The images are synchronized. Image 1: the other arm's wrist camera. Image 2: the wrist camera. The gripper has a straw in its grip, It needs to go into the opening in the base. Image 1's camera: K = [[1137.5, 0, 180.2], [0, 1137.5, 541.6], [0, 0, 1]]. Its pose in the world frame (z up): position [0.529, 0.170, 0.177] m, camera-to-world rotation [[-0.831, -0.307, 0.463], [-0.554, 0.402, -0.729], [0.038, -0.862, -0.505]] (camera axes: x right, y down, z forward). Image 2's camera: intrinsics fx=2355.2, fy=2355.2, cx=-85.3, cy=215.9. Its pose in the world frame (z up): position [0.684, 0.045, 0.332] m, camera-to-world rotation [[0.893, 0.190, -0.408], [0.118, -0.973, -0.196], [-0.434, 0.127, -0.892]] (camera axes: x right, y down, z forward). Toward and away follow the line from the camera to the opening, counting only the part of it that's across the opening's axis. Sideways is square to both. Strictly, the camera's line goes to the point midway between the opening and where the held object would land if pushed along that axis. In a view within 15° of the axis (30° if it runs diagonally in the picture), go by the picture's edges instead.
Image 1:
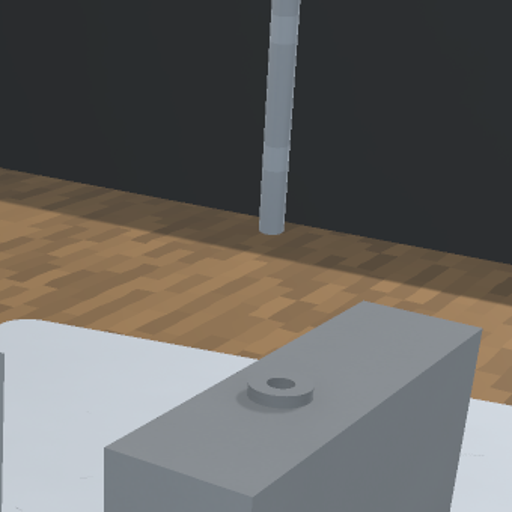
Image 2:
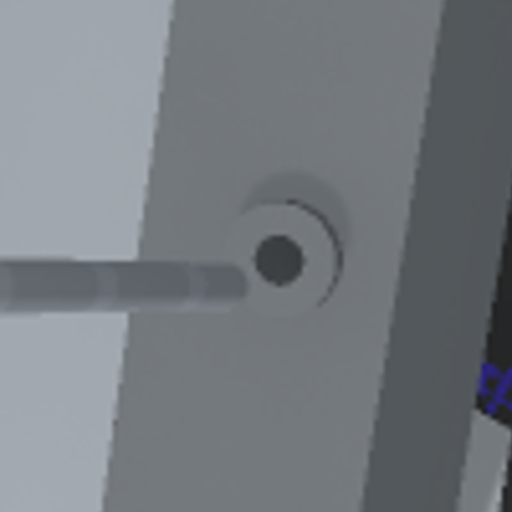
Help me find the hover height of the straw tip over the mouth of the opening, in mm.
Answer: 27.8

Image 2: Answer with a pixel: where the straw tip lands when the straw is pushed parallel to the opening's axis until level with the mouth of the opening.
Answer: (312, 244)

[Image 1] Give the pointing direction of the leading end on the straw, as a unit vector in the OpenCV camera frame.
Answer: [-0.01, 0.77, 0.63]

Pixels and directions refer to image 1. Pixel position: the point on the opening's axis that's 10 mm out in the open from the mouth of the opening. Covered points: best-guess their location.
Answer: (285, 330)

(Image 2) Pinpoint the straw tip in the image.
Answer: (226, 285)

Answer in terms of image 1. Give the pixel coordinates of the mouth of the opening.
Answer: (280, 383)

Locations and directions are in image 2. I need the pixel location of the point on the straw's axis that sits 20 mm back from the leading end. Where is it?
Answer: (144, 286)

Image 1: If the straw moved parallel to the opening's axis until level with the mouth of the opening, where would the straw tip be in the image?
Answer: (259, 382)

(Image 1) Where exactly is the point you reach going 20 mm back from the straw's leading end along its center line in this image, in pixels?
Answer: (279, 109)

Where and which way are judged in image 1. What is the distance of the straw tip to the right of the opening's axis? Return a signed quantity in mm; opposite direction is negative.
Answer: -3.9

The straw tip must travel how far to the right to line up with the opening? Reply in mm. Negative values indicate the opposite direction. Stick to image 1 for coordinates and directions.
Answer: +3.9

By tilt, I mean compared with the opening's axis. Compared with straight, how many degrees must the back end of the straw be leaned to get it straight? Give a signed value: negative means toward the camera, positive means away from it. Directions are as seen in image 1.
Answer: +9°

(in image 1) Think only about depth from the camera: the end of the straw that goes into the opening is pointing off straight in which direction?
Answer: Away from the camera

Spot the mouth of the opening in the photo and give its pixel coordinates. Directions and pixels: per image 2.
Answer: (279, 260)

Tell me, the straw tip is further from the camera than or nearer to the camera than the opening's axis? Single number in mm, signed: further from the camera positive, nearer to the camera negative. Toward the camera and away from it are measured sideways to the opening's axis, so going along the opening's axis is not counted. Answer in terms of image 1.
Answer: -0.6

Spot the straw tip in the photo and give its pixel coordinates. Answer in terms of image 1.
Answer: (271, 229)

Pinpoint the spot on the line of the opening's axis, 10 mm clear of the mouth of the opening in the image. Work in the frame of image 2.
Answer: (249, 274)
